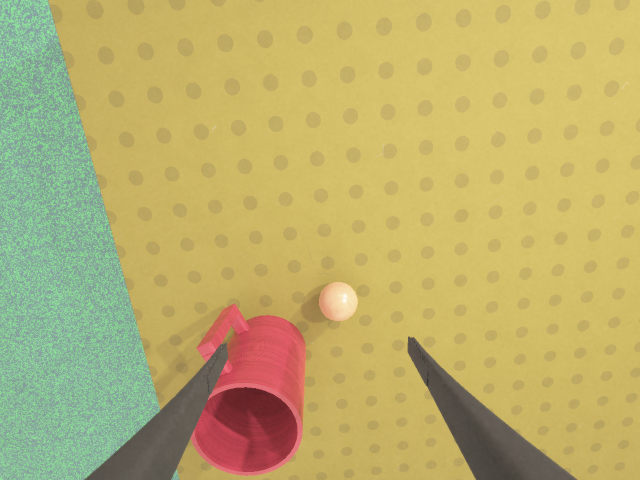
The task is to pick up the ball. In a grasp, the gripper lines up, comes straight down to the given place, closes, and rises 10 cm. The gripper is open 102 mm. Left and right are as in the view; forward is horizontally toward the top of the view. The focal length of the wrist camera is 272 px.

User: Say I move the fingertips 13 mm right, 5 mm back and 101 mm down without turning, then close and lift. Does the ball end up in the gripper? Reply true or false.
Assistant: false

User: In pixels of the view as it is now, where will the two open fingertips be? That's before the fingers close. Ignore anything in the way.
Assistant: (275, 288) and (384, 285)

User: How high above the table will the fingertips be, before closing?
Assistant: 19 mm

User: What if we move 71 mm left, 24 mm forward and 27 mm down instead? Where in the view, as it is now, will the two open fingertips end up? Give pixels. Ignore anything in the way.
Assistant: (124, 292) and (285, 287)

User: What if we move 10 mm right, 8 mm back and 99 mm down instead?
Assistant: (272, 292) and (381, 288)

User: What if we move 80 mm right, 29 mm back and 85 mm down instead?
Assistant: (348, 319) and (461, 316)

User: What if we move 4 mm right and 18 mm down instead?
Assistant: (242, 332) and (403, 327)

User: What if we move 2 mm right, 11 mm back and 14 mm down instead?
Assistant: (239, 351) and (402, 346)

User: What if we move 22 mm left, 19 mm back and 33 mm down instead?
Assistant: (213, 346) and (359, 341)

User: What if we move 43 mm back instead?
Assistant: (232, 414) and (402, 407)

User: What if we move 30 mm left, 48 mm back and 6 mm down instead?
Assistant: (188, 413) and (351, 406)
